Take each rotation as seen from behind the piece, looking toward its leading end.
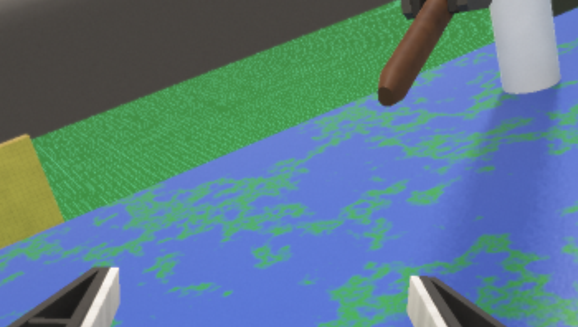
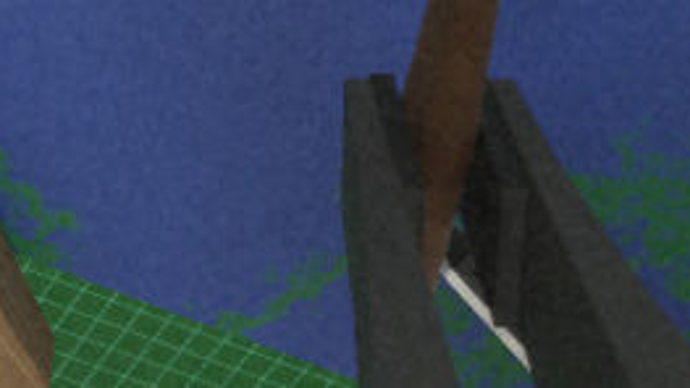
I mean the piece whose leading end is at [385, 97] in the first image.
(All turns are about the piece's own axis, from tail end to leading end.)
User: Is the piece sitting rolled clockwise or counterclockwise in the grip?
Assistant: Counterclockwise
